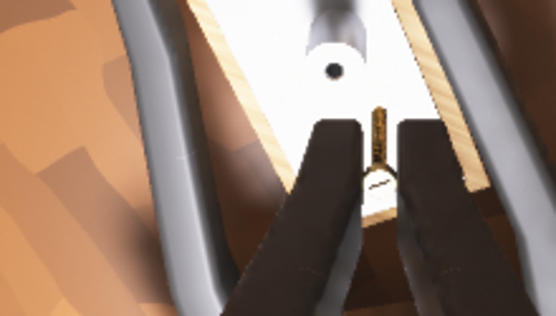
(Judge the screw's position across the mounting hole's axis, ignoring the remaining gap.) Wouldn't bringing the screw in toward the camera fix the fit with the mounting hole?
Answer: Yes

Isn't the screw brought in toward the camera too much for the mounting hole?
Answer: No

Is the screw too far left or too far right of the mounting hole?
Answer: right
